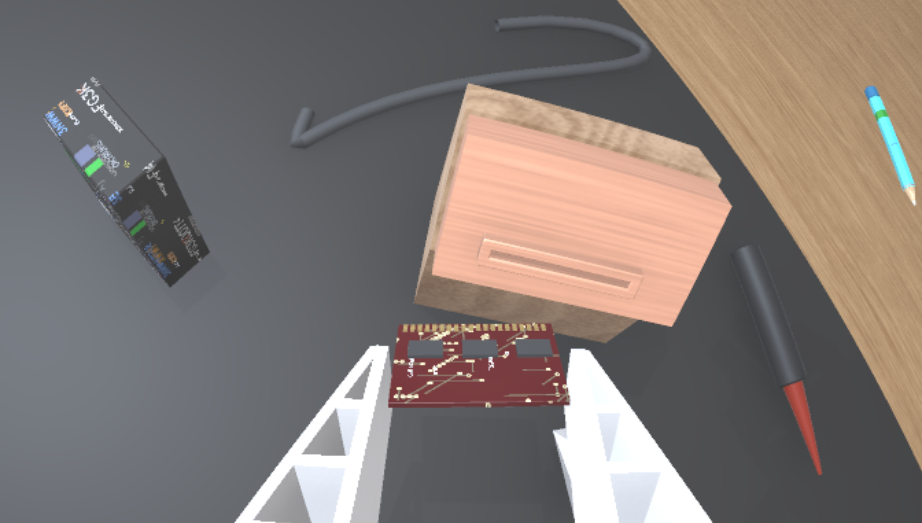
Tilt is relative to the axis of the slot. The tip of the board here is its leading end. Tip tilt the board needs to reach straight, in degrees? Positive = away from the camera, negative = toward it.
-6°

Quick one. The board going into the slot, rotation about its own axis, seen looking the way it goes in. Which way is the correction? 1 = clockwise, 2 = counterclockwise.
1

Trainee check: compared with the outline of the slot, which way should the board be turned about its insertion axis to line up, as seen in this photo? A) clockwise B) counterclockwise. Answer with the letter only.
A

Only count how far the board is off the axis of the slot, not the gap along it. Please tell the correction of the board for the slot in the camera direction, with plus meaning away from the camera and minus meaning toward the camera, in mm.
-5.0 mm

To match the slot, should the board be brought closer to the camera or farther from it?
Closer

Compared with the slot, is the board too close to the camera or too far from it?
Too far

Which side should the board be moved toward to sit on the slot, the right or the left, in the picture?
right

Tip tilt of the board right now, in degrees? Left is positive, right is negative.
+3°

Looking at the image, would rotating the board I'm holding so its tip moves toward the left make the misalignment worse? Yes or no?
Yes
